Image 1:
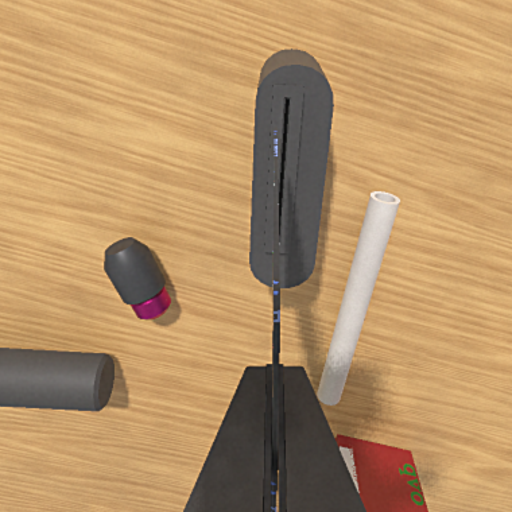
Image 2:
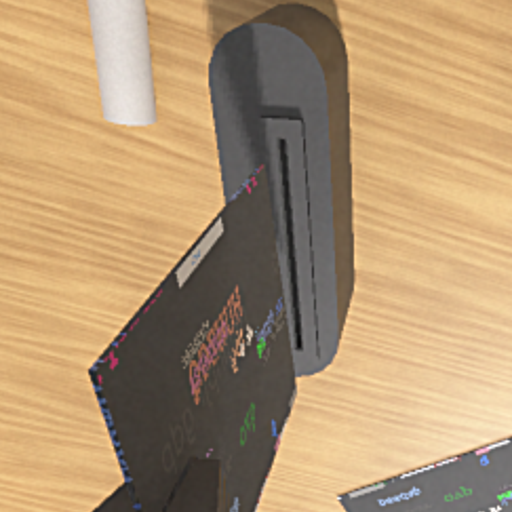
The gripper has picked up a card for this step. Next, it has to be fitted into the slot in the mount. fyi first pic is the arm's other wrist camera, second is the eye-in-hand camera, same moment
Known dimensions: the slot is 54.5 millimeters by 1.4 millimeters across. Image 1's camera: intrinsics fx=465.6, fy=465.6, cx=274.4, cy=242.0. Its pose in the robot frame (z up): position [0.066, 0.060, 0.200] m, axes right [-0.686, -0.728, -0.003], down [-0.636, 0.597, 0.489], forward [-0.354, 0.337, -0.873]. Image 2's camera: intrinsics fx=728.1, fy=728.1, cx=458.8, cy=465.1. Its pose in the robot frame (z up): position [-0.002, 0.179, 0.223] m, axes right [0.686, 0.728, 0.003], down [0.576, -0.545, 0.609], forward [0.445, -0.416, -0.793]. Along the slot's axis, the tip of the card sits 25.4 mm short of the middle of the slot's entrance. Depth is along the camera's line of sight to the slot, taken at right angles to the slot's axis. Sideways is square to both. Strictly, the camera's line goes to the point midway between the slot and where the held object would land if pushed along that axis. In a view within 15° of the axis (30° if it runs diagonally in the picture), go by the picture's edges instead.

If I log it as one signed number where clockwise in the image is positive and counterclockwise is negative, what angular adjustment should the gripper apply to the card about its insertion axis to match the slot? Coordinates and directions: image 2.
3°

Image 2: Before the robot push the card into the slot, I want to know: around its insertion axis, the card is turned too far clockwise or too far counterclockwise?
Too far counterclockwise

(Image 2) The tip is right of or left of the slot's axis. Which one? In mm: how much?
right, 1.4 mm

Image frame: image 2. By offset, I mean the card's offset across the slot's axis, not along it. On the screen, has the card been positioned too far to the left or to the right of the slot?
It has been positioned too far to the right.

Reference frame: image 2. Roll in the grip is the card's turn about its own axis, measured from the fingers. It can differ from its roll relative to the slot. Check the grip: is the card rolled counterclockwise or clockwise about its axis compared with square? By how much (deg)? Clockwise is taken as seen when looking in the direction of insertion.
clockwise, 1 degree

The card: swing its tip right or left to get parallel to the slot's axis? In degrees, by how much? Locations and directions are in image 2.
left, 1 degree

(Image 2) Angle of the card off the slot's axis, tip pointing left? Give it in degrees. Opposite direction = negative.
-1

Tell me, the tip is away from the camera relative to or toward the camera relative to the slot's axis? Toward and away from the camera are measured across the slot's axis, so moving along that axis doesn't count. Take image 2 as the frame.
toward

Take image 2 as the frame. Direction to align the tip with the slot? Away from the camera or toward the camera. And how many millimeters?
away, 2.7 mm

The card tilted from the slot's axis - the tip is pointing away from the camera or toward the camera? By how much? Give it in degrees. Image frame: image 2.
away, 1 degree
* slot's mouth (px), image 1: [282, 176]
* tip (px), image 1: [274, 211]
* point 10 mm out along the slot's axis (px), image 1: [282, 187]
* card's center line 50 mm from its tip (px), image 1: [274, 312]
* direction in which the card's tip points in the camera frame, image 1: [0.00, -0.50, 0.87]
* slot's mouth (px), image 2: [290, 253]
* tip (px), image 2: [281, 288]
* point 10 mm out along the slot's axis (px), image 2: [283, 268]
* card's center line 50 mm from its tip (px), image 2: [223, 406]
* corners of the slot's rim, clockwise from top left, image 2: [278, 143], [284, 143], [301, 345], [296, 345]
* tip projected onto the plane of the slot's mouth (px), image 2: [300, 246]
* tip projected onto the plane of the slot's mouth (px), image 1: [275, 181]
